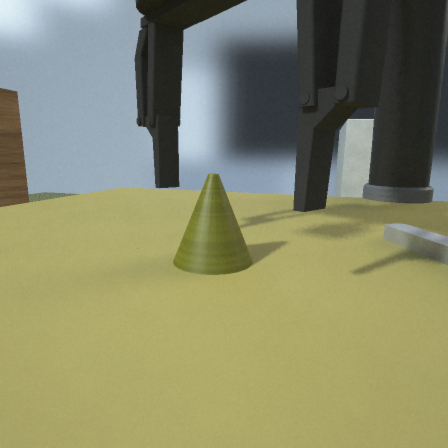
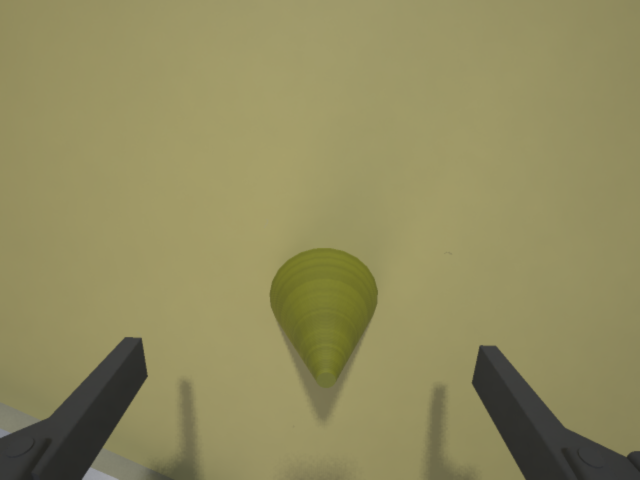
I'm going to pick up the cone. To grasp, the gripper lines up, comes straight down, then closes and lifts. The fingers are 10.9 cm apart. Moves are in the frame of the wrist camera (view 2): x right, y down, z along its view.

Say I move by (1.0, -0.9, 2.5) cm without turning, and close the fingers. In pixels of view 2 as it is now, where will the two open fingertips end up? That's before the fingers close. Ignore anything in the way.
(199, 315) and (473, 321)

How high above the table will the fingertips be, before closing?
1.2 cm

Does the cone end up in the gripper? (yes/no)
yes
